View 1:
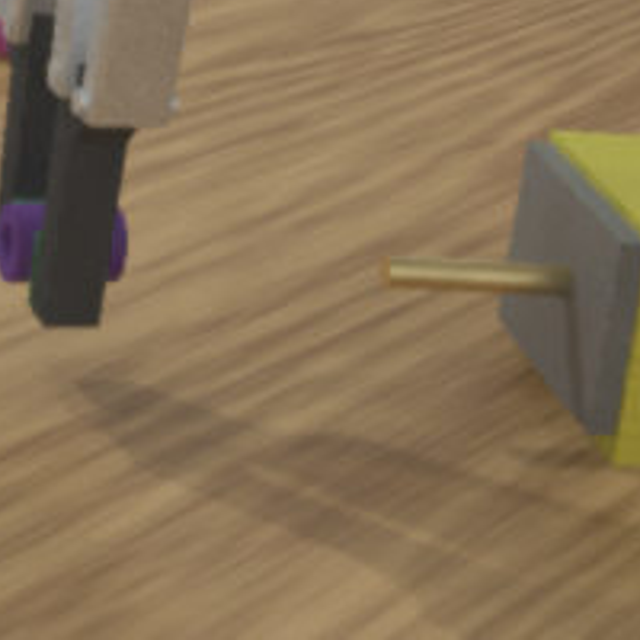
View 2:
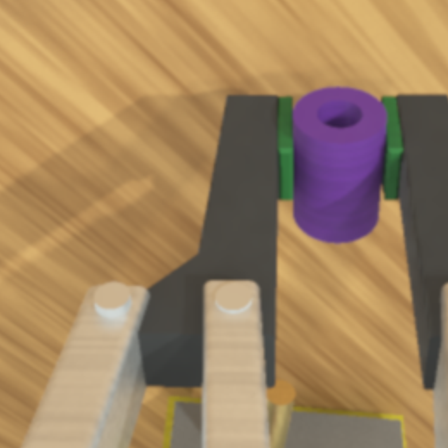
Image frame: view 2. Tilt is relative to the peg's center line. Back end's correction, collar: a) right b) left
a

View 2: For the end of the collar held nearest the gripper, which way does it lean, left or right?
left

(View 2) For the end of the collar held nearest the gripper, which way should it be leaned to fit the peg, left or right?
right

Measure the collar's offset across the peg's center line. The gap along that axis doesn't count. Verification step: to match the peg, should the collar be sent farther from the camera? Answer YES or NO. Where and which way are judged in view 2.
YES

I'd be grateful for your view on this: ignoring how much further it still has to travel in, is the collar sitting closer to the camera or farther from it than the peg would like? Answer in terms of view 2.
closer

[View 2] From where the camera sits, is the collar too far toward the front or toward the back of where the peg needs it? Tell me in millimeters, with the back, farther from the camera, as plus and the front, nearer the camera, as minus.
-1 mm

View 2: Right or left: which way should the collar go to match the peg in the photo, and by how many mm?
Left, 4 mm

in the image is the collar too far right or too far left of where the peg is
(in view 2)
too far right
